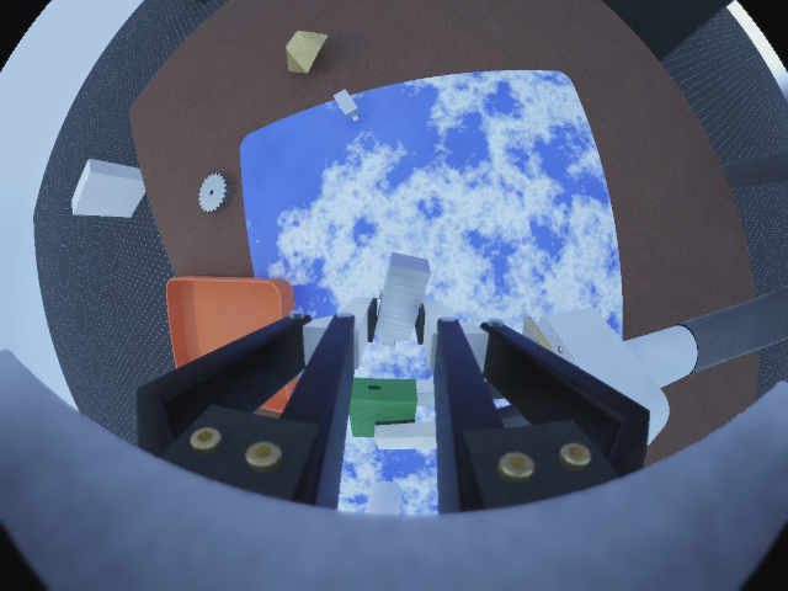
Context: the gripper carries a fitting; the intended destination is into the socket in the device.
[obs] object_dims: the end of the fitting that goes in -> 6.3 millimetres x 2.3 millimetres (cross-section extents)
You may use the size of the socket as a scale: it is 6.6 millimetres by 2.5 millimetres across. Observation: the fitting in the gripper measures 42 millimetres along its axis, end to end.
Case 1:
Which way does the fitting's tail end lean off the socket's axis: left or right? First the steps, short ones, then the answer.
Leading end at (388, 345)
30 mm back along its center line: (403, 289)
If it were straight, that would be at (389, 287)
The difference has a component of 13.8 px right
At about 2.49 px/mm, that's 13.8 / 2.49 = 5.5 mm
Its tail end leans asin(5.5 / 30) = 11° that way, so its leading end points left
Answer: right
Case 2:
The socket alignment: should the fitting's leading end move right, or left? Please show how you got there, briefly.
Leading end at (388, 345), socket at (374, 387)
Gap along the axis ≈ 29.1 mm
Pushed straight in, it lands at (387, 387)
Its miss has a component of 12.7 px right
Scale that way ≈ 1.91 px/mm
Offset = 12.7 / 1.91 = 6.6 mm
Answer: left
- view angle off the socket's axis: 41 degrees
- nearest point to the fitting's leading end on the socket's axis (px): (373, 345)
